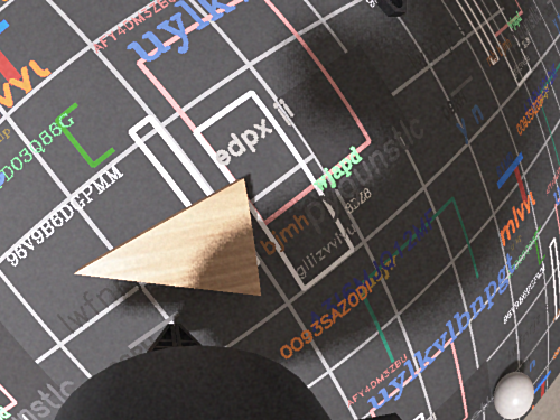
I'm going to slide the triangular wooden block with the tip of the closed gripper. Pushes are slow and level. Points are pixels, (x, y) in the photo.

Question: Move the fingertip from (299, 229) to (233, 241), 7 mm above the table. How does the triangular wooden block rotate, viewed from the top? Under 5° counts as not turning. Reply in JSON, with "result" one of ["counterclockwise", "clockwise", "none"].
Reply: {"result": "none"}
